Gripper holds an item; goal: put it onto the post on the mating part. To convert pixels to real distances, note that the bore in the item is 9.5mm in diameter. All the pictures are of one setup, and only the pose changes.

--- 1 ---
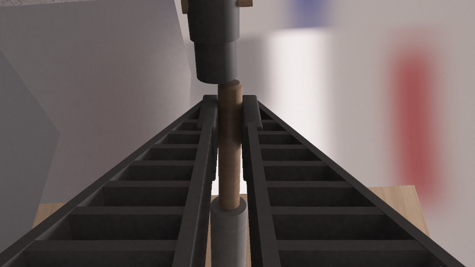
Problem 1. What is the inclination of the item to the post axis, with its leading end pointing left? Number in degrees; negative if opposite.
-2.8
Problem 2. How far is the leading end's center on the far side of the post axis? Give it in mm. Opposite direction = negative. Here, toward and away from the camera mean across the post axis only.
0.9
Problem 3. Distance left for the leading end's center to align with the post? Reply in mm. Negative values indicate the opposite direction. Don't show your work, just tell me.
-4.8
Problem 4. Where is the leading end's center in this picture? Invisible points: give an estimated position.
[217, 76]
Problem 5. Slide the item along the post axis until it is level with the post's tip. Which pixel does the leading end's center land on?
[217, 81]

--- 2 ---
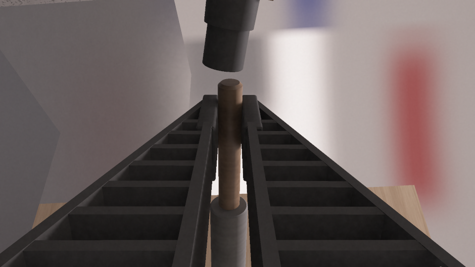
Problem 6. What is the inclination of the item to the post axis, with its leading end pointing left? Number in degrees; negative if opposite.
8.5
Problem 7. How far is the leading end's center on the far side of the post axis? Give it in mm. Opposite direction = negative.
-0.1
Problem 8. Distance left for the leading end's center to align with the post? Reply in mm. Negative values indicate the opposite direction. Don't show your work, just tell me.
-2.8
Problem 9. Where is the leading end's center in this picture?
[222, 65]
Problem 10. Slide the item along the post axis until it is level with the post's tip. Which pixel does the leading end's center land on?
[222, 82]

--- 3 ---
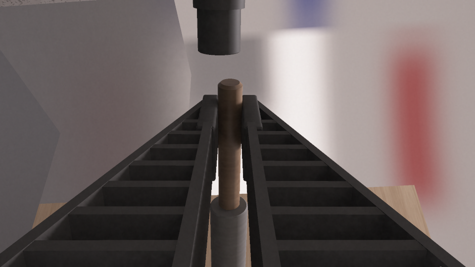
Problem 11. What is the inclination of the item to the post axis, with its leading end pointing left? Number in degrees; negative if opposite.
-0.1
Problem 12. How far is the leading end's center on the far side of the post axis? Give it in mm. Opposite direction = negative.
-1.5
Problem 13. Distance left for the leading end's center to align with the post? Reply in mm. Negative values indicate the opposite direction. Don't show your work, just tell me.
-4.0
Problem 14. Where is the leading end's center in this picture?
[219, 51]
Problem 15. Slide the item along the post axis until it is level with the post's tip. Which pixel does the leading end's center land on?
[219, 83]

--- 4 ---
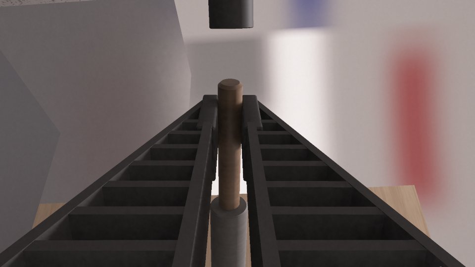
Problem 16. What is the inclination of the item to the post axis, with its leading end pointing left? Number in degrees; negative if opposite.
-2.2
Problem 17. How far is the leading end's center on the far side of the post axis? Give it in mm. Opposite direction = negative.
-2.8
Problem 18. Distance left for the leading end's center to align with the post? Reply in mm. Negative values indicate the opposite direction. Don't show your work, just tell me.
0.2
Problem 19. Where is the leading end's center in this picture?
[231, 28]
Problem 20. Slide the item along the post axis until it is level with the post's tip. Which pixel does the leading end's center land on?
[230, 85]

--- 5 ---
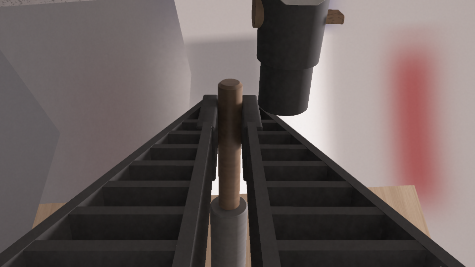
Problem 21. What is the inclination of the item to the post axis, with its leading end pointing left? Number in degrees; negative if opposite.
0.9
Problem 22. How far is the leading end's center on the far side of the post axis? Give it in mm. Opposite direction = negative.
-28.7
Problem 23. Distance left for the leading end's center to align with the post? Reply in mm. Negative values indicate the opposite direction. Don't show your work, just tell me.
17.5
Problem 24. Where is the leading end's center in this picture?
[282, 104]
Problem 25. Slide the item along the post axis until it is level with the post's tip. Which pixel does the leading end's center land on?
[281, 120]

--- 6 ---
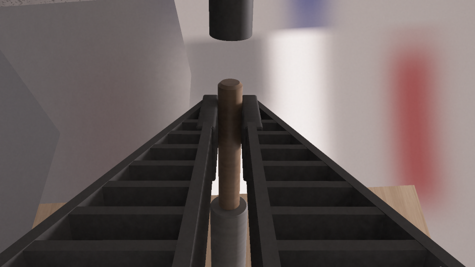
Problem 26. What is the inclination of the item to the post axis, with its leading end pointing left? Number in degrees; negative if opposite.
0.0
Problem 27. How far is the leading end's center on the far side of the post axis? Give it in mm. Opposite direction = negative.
0.0
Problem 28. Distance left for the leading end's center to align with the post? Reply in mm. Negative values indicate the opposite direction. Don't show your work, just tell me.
0.0
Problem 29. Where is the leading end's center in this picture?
[230, 35]
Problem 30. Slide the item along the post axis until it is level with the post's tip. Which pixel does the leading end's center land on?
[230, 82]

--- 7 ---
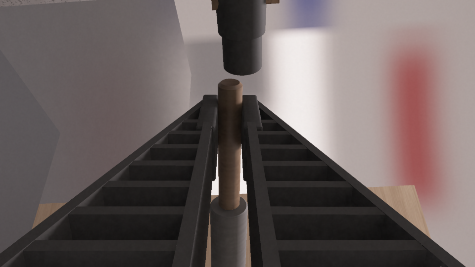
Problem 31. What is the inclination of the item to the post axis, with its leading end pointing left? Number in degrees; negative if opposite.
-2.8
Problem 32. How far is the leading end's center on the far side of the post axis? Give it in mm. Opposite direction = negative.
10.8
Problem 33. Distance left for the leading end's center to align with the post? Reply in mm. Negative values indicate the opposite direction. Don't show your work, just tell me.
4.5
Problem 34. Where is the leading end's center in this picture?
[242, 66]
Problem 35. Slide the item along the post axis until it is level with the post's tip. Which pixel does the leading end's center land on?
[242, 71]
